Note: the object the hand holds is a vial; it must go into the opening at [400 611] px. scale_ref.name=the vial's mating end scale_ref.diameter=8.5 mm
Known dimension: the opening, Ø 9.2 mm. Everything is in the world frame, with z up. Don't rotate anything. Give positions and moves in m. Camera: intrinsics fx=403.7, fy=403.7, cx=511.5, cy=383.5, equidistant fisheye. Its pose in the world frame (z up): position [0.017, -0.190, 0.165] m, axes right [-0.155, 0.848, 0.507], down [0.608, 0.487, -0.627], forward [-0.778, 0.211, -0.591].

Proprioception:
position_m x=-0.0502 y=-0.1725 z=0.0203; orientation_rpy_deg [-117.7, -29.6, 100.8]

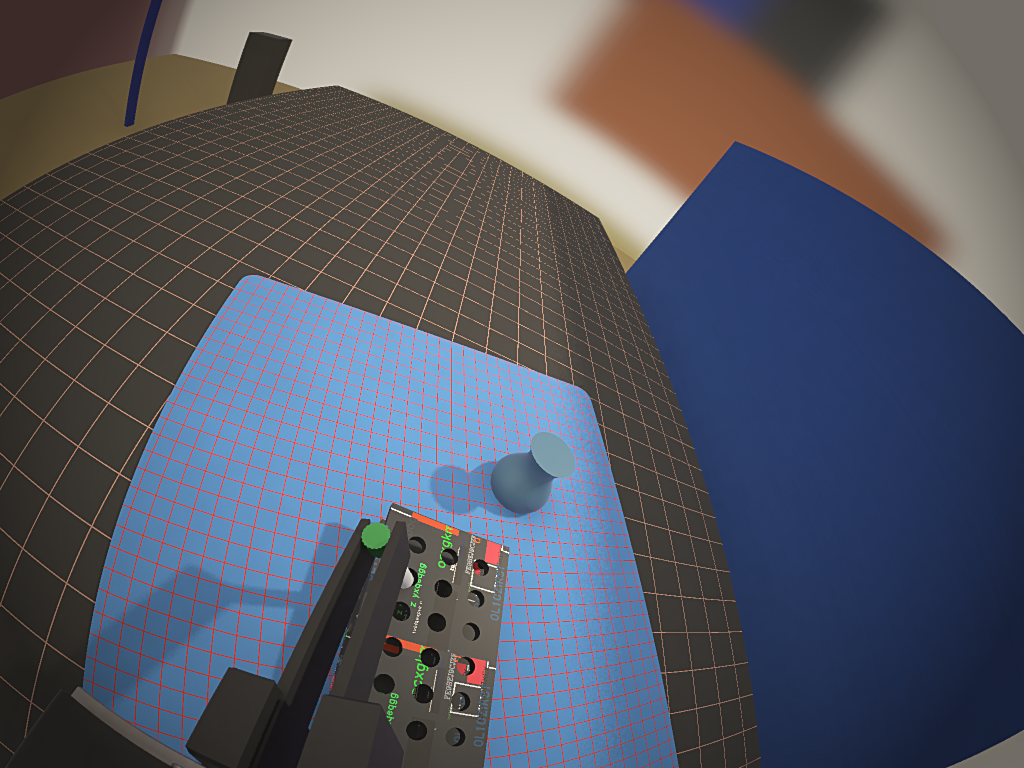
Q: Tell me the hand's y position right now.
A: -0.1725 m
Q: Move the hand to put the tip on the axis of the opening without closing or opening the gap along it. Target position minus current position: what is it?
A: x=0.0138 y=0.0034 z=0.0000
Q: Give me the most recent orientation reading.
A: [-117.7, -29.6, 100.8]
